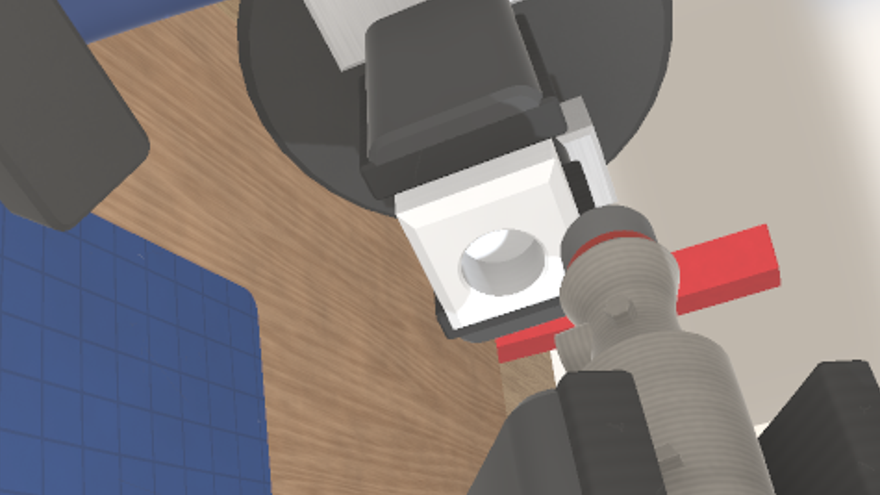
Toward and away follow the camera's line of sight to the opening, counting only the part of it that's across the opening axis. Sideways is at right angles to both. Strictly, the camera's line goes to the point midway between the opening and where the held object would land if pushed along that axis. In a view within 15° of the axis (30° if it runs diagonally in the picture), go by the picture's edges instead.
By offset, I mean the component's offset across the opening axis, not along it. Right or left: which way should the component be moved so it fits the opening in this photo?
left
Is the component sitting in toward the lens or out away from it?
in
